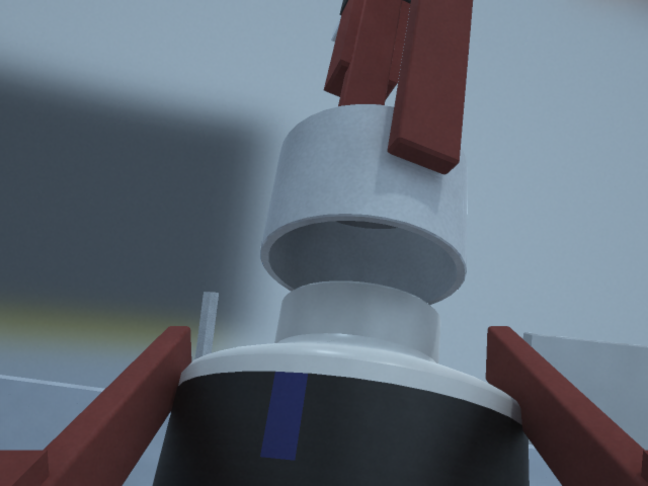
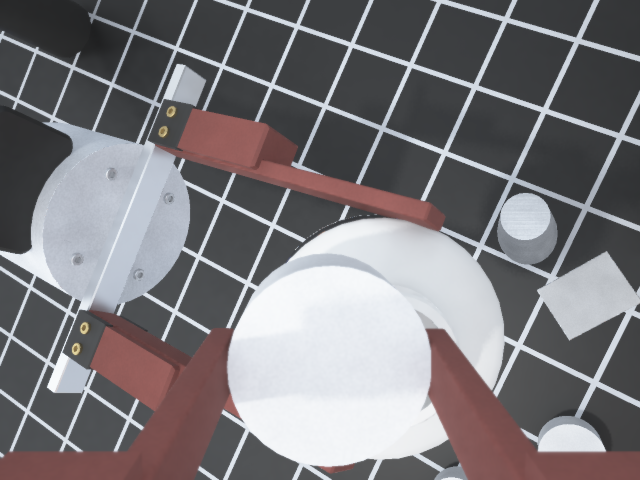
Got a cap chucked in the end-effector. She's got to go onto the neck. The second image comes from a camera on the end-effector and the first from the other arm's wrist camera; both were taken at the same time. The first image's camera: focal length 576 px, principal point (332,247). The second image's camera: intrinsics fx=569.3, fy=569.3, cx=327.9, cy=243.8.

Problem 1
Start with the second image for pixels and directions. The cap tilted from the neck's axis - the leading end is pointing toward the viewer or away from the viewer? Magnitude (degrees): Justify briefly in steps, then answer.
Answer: If it were straight, the cap would be seen about 14° from end-on
It's seen about 14° from end-on
Its tail end leans 14 - 14 = 0°
Final answer: 0°
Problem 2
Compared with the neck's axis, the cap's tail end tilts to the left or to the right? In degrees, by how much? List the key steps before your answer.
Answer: Leading end at (325,336)
20 mm back along its center line: (329,359)
If it were straight, that would be at (325,359)
The difference has a component of 3.1 px to the right
At about 4.56 px/mm, that's 3.1 / 4.56 = 0.7 mm
Its tail end leans asin(0.7 / 20) = 2° that way, so its leading end points to the left
Final answer: 2° right
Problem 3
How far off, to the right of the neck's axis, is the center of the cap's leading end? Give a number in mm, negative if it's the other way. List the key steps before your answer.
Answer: Leading end at (325,336), neck at (390,362)
Gap along the axis ≈ 2.2 mm
Pushed straight on, it lands at (325,334)
Its miss has a component of 57.4 px to the left
Scale that way ≈ 3.87 px/mm
Offset = 57.4 / 3.87 = 14.8 mm
Final answer: -14.8
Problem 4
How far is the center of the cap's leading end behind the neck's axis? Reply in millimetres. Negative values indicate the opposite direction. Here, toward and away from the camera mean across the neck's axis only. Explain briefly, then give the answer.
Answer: The second image: leading end at (325,336), neck at (390,362)
The first image: leading end at (361,270), neck at (360,312)
Let g be the gap along the axis, d the offset away from the second image's camera, and s the offset to the right in the second image
s ≈ -14.8 mm
In the second image it looks -12.0 mm out along the axis: 0.31 g + 0.94 d + 0.15 s = -12.0
In the first image it looks 8.6 mm out along the axis: 0.93 g - 0.2 d - 0.3 s = 8.6
Solving: g = 2.1 mm, d = -11.1 mm
Final answer: -11.1
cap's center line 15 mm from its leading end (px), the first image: (367,210)
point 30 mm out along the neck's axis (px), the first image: (372,204)
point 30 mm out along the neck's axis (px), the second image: (408,404)
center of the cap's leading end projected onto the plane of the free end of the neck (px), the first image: (360,280)
